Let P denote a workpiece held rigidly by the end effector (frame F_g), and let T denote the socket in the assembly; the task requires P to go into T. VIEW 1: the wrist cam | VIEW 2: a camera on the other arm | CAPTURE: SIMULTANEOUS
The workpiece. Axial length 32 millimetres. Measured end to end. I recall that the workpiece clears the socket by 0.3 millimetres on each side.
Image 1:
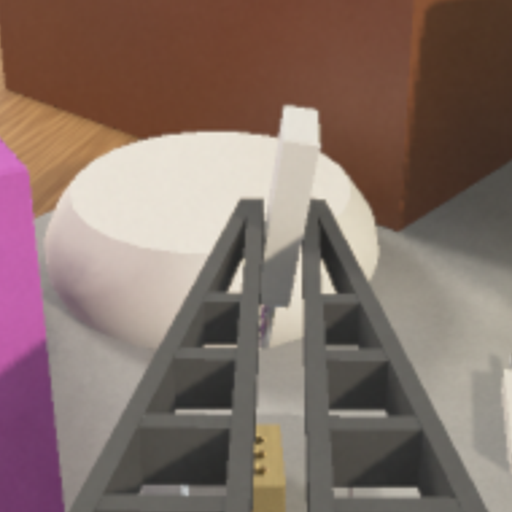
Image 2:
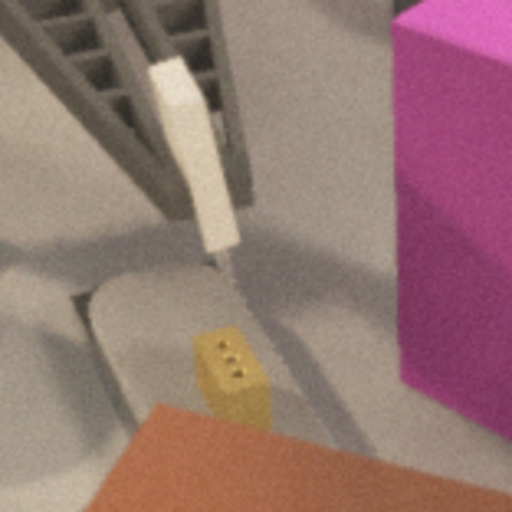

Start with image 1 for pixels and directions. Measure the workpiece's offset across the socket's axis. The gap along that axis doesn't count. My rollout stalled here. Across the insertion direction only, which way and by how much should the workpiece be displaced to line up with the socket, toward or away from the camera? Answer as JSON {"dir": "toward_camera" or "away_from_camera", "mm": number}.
{"dir": "toward_camera", "mm": 3.7}
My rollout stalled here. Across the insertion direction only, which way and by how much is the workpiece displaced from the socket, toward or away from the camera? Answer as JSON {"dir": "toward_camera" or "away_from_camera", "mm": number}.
{"dir": "away_from_camera", "mm": 3.7}
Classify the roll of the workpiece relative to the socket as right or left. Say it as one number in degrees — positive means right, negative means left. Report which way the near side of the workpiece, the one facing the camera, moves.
-4
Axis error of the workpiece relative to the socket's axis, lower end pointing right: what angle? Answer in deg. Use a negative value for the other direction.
-9
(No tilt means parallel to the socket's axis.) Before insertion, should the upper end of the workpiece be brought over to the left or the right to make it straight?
left
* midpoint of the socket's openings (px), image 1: [258, 454]
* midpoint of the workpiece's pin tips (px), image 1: [264, 332]
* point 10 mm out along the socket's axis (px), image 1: [258, 398]
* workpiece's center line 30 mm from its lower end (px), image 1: [299, 136]
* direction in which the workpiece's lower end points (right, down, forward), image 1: [-0.16, 0.87, 0.46]
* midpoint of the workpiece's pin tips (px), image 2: [224, 270]
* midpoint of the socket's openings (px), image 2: [230, 358]
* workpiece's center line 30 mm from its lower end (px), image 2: [177, 92]
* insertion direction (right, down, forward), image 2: [0.11, 0.88, 0.46]
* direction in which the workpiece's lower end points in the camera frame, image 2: [0.26, 0.84, 0.48]
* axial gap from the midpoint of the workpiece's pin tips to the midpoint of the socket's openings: 18.6 mm
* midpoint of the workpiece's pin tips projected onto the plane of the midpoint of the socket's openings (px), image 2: [232, 375]
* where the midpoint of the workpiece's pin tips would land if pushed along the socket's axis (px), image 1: [264, 438]
